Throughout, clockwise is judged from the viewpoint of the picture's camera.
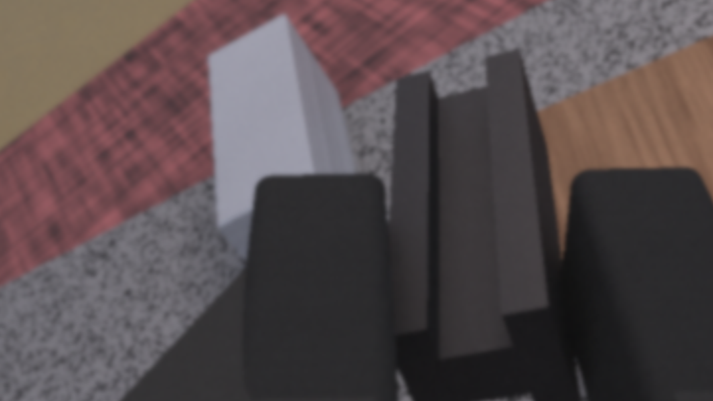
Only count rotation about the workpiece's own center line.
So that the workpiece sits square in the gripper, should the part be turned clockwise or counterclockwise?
Clockwise
